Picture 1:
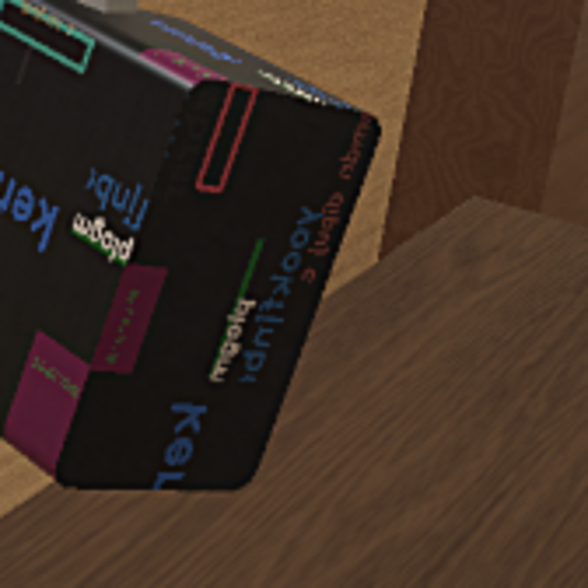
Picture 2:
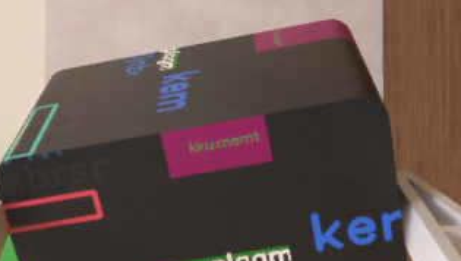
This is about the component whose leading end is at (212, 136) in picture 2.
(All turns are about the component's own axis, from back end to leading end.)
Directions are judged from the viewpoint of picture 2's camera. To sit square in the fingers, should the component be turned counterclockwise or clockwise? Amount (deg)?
12° clockwise
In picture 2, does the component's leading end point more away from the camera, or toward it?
Away
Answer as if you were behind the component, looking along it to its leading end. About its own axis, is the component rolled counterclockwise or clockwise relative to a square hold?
Counterclockwise
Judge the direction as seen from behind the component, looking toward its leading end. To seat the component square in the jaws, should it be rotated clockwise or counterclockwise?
Clockwise
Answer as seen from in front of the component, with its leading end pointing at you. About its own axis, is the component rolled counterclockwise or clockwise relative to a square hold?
Clockwise
